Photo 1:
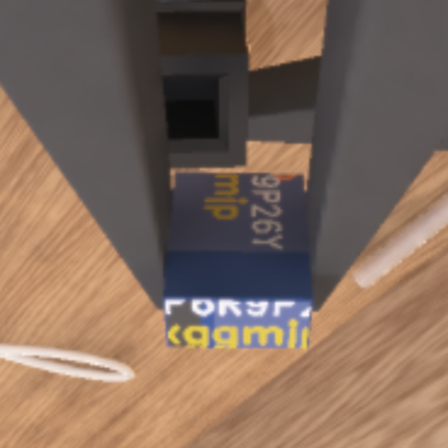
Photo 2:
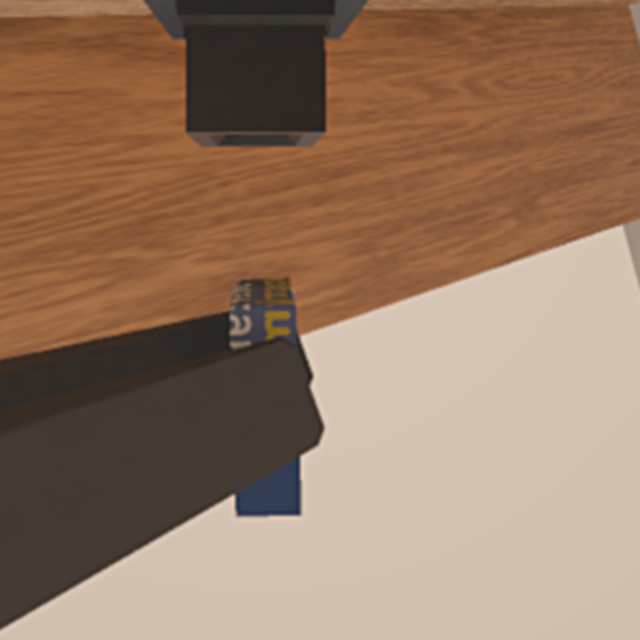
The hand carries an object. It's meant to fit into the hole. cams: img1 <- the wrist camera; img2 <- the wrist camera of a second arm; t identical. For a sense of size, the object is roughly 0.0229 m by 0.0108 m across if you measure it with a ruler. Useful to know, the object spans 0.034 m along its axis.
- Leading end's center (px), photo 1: (239, 197)
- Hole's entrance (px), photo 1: (156, 115)
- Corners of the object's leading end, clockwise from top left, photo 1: (175, 170), (303, 172), (300, 222), (177, 220)
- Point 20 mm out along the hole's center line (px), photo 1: (159, 170)
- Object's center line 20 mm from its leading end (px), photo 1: (238, 267)
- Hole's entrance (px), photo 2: (256, 140)
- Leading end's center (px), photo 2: (262, 291)
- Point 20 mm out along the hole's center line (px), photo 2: (256, 242)
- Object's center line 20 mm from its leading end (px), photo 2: (265, 404)
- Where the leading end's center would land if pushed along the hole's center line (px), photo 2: (262, 134)
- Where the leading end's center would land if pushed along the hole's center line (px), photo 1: (226, 119)
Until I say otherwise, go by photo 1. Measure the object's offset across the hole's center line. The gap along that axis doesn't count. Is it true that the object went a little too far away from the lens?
Yes
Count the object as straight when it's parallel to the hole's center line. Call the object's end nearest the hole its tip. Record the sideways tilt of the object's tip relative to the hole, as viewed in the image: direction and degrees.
Right, 5.7°
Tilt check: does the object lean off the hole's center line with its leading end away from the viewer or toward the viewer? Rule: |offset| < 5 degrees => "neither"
neither
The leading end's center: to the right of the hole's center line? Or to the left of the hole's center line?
Right
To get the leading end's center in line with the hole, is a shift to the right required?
No
